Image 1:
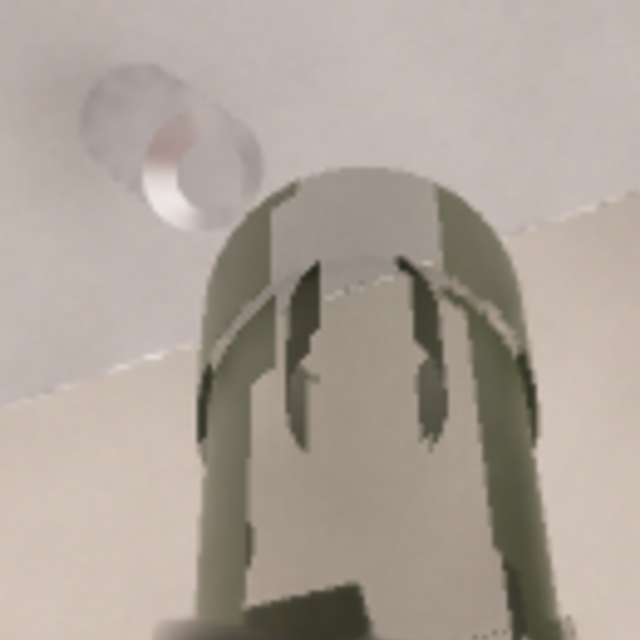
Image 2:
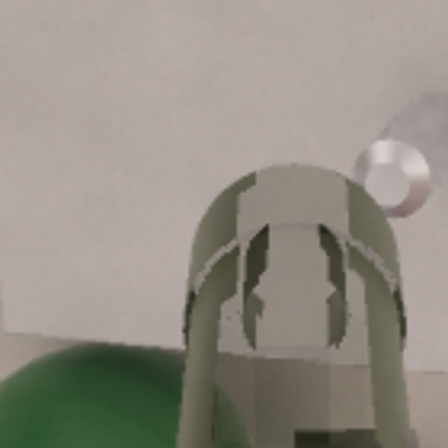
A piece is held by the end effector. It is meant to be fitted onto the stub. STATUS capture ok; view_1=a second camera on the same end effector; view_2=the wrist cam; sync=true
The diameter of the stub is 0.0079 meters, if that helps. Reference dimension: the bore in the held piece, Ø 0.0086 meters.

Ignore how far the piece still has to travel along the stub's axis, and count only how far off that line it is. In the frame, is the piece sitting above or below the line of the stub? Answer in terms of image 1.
Below
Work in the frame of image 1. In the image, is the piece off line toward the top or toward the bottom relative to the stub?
Toward the bottom
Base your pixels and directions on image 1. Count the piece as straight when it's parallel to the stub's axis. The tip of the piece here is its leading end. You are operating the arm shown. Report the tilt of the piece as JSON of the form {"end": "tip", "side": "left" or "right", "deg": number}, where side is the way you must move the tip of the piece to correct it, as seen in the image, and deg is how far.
{"end": "tip", "side": "left", "deg": 16}
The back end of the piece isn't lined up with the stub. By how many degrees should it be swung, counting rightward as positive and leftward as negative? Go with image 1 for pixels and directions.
+16°
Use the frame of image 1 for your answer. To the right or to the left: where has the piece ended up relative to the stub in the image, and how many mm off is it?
To the right, 0.6 mm
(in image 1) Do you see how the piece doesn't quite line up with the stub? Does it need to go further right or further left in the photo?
It needs to go further left.
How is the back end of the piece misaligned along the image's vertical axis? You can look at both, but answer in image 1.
Tilted down
